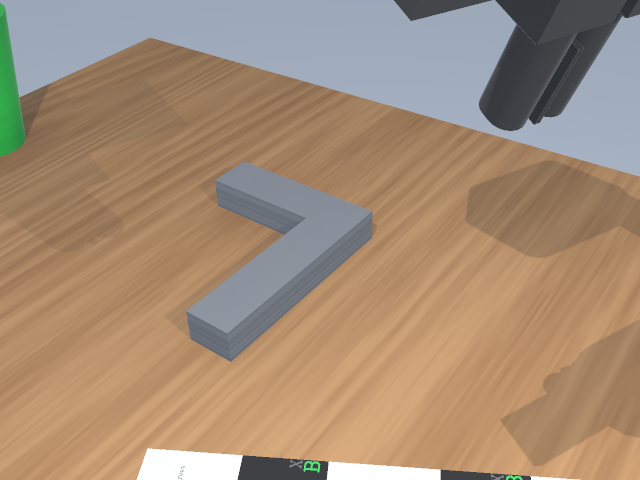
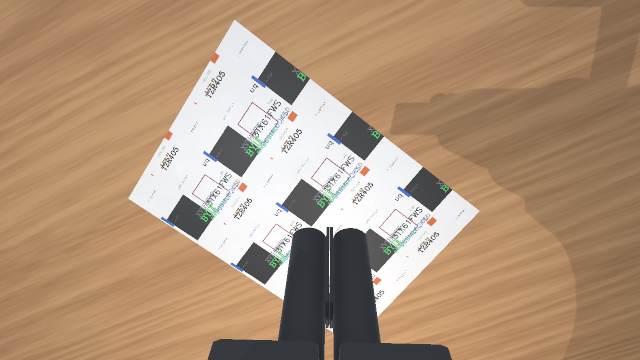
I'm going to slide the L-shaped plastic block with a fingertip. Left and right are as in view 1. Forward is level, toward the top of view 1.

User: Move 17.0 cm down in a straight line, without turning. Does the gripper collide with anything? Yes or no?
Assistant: No
